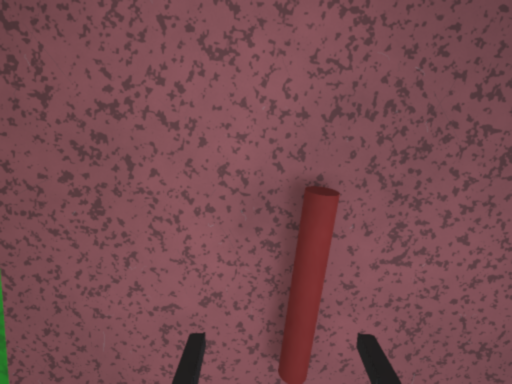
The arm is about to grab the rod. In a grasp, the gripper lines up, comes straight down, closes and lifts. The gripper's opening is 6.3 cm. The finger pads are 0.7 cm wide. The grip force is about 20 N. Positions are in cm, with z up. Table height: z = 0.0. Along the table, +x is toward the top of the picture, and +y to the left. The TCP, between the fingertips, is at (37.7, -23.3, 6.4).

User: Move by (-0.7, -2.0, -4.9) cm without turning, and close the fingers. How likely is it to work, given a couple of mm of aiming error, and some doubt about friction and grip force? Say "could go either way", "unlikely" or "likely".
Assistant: could go either way

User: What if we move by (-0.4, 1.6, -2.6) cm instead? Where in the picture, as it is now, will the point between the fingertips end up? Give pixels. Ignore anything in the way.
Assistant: (245, 306)
